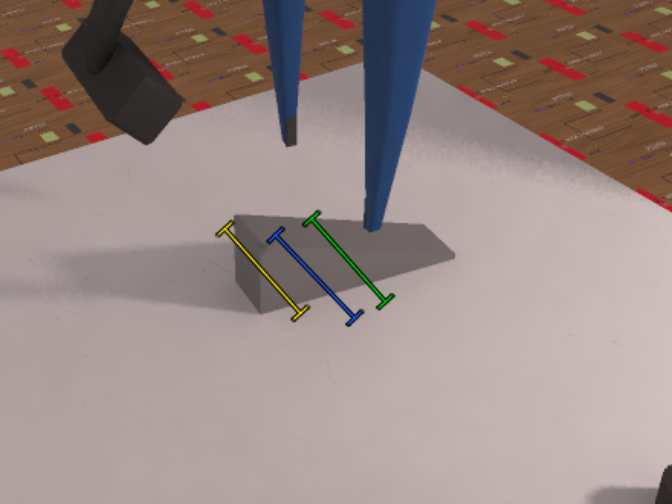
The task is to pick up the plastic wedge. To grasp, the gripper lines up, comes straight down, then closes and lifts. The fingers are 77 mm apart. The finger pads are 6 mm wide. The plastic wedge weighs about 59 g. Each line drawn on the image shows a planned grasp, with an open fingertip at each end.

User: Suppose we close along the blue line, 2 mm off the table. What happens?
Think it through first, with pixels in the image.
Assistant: Open fingertips: [275, 235] and [354, 318]
Way in: clear.
The fingers overlap it by 26 mm from their tips.
Width at the pads: 29 mm
Once gripped, the pads press on it head-on.
Weight: about 59 g
Center of mass: [318, 255], 3 mm horizontally from the middle of where it's gripped
The pads can hold that.
Answer: It's held firmly, and lifts cleanly.
